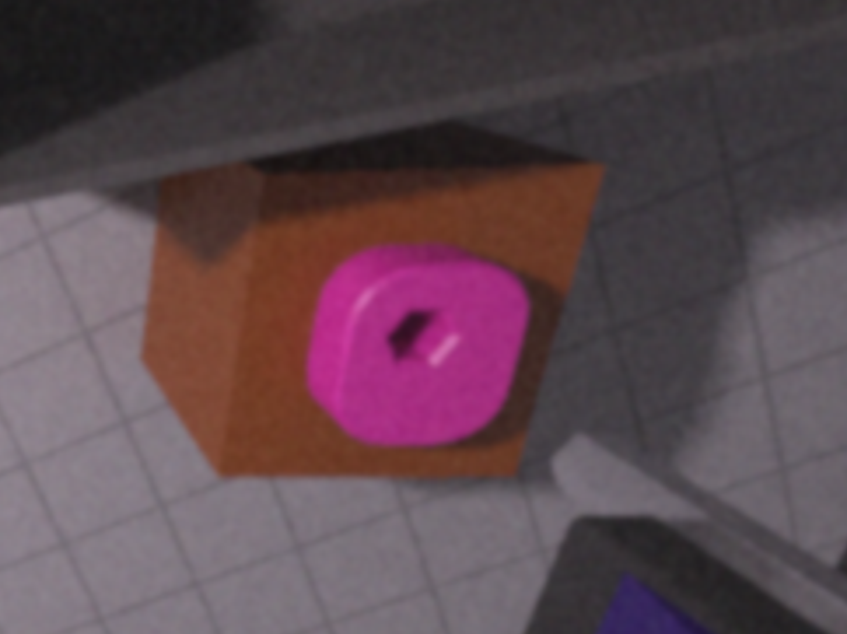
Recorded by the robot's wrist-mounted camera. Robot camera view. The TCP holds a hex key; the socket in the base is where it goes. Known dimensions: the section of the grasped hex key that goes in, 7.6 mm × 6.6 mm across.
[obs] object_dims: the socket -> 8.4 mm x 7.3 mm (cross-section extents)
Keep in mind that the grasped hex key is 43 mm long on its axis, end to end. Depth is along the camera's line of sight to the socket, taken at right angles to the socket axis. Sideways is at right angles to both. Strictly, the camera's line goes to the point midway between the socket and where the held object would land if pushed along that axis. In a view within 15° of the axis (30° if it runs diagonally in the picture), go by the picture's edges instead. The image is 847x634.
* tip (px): (582, 457)
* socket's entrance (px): (422, 338)
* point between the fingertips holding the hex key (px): (715, 597)
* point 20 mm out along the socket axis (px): (499, 392)
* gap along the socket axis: 35 mm
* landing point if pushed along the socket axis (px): (427, 347)
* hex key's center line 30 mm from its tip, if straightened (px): (798, 611)
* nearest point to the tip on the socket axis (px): (575, 445)

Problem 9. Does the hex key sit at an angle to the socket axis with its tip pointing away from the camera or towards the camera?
towards

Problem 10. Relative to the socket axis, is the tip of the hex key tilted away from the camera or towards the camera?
towards

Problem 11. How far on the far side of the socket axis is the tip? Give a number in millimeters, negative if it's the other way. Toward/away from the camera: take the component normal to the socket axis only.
2

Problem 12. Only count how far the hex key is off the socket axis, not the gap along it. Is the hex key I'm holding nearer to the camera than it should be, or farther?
It's farther than it should be.
